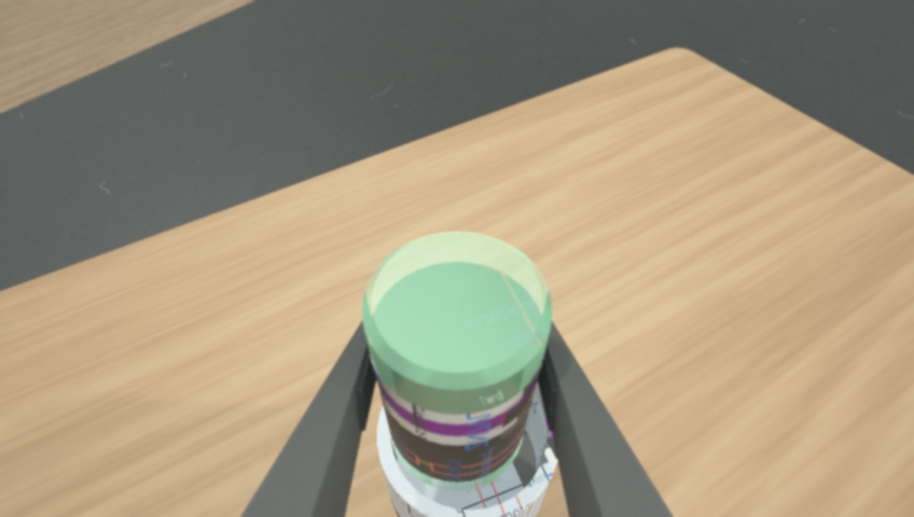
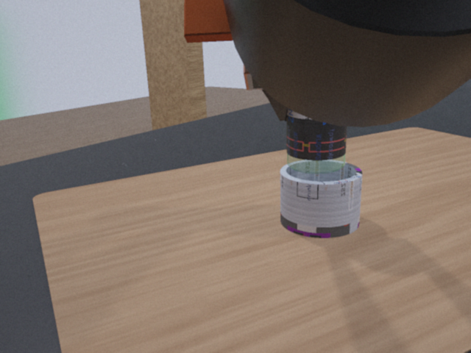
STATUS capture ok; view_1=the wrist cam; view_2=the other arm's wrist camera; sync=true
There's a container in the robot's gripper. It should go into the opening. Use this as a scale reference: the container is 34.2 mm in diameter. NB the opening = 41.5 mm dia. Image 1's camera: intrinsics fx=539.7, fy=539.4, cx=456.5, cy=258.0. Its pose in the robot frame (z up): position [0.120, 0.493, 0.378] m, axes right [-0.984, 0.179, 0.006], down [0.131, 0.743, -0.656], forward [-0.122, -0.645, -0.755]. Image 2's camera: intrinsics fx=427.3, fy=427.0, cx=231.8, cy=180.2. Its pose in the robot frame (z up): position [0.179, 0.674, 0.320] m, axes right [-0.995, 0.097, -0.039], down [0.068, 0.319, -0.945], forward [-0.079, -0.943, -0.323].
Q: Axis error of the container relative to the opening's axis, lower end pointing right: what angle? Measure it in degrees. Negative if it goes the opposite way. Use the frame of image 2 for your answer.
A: 0
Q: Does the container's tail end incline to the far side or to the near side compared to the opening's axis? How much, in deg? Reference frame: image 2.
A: Near side, 2 deg
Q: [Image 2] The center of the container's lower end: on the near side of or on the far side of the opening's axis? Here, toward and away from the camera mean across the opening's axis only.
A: Near side
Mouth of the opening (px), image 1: (468, 427)
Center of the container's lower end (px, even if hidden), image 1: (456, 424)
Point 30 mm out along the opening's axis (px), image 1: (471, 371)
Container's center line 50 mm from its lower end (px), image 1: (457, 320)
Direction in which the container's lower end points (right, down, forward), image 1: [0.00, 0.63, 0.77]
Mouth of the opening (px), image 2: (320, 170)
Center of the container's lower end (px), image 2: (315, 165)
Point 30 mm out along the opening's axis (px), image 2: (322, 121)
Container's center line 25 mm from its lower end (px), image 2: (316, 124)
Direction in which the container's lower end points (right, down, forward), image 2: [0.05, 0.94, 0.35]
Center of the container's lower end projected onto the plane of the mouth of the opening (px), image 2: (315, 170)
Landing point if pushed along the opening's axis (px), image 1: (456, 429)
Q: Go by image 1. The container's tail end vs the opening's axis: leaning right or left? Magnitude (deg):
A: 0 deg
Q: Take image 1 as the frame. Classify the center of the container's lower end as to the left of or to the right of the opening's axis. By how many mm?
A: Left, 3 mm
